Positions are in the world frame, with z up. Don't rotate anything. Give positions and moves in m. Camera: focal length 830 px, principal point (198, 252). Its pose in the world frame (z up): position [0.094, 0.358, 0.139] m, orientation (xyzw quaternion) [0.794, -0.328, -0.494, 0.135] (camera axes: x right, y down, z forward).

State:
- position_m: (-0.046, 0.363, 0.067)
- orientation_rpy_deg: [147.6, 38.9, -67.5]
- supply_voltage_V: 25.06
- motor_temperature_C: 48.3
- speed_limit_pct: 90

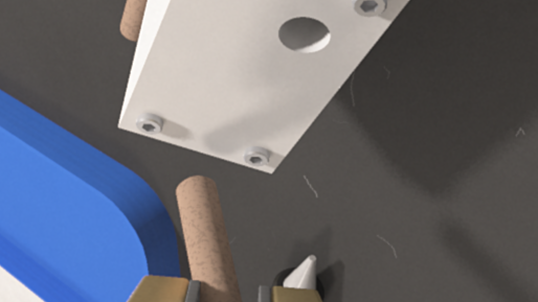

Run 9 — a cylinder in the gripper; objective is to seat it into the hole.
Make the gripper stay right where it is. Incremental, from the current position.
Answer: (0.000, 0.000, 0.000)
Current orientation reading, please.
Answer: [147.6, 38.9, -67.5]
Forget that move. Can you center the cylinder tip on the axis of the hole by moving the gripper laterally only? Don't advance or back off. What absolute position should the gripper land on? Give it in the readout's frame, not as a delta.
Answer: (-0.002, 0.359, 0.064)
